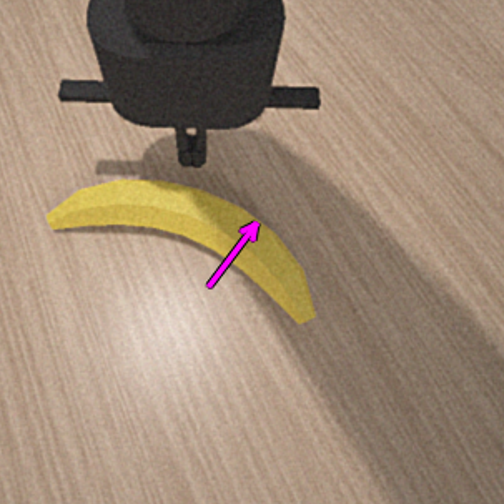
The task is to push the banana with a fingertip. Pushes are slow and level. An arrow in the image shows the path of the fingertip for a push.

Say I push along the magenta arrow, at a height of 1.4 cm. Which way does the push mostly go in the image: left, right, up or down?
up

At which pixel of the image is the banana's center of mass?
[188, 224]

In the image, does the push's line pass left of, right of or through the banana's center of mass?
Right of it

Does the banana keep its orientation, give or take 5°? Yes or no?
No
